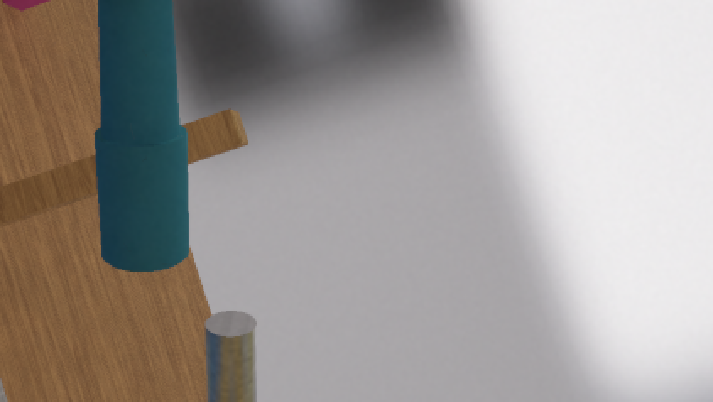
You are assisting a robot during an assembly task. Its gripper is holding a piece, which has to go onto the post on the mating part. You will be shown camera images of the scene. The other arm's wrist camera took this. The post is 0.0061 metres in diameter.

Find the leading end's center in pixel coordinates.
x=145, y=254

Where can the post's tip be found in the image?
x=230, y=323

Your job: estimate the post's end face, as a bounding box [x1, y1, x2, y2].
[205, 310, 256, 336]

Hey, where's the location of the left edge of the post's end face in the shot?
x=205, y=324

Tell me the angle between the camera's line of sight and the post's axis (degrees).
60.4°

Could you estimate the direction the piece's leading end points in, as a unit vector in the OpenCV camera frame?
[0.00, 0.93, 0.37]

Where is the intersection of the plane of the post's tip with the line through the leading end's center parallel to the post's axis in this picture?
x=149, y=311

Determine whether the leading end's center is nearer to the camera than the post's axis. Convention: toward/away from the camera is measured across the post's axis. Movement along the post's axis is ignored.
No

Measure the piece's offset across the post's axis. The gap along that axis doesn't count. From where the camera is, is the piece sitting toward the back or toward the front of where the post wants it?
back

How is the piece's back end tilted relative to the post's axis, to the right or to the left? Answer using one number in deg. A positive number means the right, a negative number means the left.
0.8
